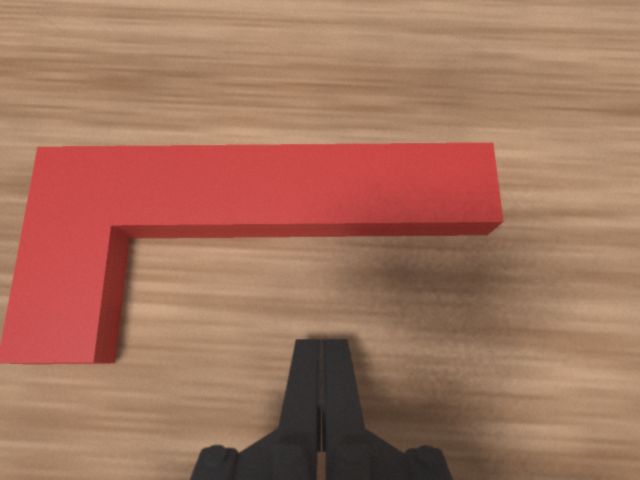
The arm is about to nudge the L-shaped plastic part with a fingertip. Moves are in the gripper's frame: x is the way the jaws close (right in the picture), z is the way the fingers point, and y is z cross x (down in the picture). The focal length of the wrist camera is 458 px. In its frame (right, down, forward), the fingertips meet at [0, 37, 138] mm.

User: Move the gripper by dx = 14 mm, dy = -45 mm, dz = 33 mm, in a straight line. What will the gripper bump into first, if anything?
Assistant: The L-shaped plastic part
